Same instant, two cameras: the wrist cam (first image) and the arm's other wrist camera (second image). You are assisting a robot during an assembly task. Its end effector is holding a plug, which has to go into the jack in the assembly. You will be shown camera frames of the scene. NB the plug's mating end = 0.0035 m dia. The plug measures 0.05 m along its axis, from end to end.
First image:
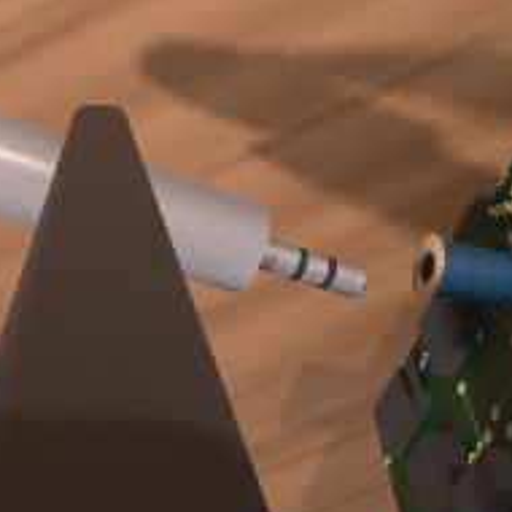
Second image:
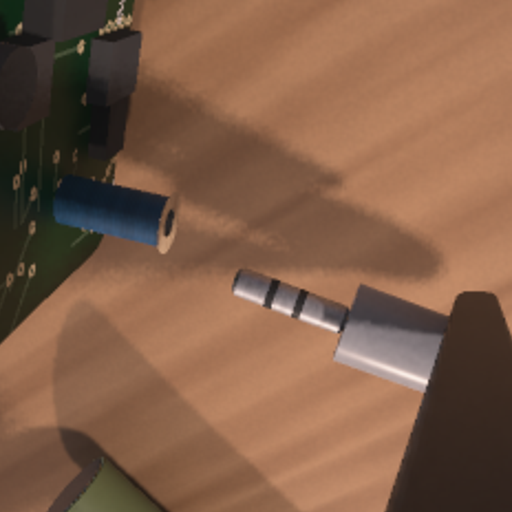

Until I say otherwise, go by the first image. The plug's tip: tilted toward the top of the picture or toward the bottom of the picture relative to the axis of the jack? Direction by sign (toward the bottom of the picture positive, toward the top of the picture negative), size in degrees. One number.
7.4
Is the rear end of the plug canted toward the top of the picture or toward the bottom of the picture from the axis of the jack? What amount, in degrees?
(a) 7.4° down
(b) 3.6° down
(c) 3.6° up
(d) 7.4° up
d
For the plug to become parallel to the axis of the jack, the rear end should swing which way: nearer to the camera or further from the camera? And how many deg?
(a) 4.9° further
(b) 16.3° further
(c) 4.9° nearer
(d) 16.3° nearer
a
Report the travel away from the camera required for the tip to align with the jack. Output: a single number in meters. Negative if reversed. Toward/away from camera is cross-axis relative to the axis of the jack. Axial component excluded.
0.0071
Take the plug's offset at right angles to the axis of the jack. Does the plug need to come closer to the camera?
No.
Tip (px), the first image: (361, 283)
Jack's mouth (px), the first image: (427, 267)
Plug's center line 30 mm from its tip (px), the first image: (102, 200)
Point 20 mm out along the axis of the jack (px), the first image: (270, 241)
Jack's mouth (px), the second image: (169, 222)
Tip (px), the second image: (235, 279)
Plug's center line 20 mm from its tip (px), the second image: (394, 339)
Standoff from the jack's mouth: 0.0113 m
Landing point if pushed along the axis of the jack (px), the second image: (146, 258)
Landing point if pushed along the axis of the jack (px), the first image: (451, 297)
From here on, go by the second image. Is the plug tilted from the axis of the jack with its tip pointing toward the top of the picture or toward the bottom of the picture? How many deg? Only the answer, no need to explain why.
Up, 7.8°
